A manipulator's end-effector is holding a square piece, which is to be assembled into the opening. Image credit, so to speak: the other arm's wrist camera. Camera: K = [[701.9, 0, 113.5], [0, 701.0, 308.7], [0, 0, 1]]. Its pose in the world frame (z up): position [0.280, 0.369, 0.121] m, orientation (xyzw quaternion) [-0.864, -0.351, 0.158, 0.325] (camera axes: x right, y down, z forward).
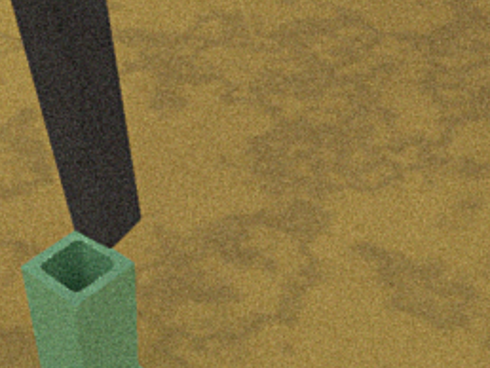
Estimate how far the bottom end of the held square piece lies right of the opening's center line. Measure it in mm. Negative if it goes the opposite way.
5.6
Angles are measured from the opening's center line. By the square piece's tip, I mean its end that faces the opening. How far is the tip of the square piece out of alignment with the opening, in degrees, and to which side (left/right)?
6 degrees, right
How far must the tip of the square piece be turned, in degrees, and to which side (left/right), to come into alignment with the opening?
6 degrees, left
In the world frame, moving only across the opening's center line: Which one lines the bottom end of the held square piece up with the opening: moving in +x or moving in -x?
-x
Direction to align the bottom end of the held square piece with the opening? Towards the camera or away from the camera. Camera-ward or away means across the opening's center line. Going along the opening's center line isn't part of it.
towards
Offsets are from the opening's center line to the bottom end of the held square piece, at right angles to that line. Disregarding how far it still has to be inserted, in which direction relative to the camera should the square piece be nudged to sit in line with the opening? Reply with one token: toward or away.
toward
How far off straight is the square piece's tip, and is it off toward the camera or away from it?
5°, away from the camera
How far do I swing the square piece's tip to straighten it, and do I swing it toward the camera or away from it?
5°, toward the camera
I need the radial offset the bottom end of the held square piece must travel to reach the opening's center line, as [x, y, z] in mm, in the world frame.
[-2.1, -5.6, 0.0]
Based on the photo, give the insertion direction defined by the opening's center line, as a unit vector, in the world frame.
[0.00, 0.00, -1.00]
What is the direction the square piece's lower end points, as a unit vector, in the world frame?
[0.00, 0.14, -0.99]
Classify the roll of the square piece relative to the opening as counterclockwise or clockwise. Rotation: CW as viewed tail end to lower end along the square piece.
counterclockwise
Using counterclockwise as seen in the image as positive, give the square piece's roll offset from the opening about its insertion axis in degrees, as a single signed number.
5
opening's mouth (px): (77, 264)
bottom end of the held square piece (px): (107, 222)
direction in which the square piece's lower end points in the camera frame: [0.14, 0.59, 0.80]
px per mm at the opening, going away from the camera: 4.1
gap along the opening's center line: 7.0 mm
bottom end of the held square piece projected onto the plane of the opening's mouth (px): (109, 253)
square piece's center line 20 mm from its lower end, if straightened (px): (100, 116)
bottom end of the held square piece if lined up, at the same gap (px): (74, 233)
